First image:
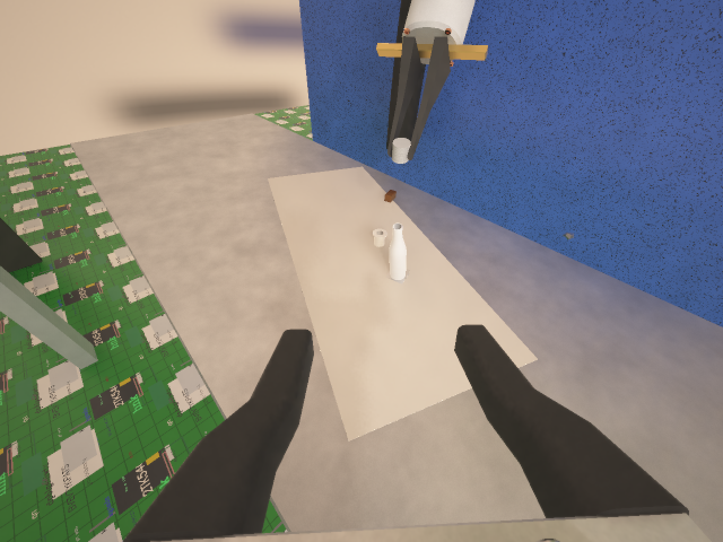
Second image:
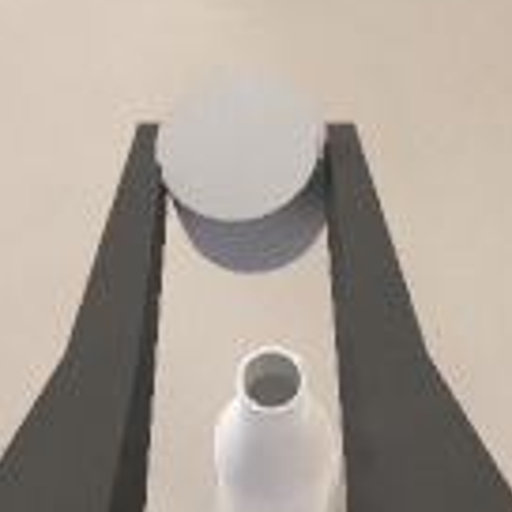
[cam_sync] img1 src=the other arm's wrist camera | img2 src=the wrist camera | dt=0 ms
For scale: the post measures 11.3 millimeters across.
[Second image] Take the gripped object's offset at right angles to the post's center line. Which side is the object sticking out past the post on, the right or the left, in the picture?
left
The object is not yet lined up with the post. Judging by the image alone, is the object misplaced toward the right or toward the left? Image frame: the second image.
Toward the left
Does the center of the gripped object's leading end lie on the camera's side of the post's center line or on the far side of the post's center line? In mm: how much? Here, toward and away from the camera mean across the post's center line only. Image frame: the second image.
5 mm to the camera's side
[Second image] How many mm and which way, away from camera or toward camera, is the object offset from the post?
5 mm toward the camera.
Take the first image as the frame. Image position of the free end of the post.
(397, 226)
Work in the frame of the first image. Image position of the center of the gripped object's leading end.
(400, 158)
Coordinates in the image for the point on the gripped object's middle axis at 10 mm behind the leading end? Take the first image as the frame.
(401, 148)
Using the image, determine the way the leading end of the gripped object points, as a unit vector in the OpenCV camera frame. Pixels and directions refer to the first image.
[0.00, 0.55, 0.84]
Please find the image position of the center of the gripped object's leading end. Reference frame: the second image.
(254, 204)
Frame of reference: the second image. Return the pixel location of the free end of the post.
(271, 379)
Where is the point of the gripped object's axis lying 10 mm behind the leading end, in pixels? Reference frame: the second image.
(243, 166)
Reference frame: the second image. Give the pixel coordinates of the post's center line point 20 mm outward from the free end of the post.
(270, 341)
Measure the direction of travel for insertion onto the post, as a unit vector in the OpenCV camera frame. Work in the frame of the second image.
[0.03, 0.41, 0.91]
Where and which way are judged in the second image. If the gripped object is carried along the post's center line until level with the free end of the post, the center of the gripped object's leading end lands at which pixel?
(265, 410)
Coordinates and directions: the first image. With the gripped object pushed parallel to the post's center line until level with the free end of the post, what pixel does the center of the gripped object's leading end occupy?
(399, 223)
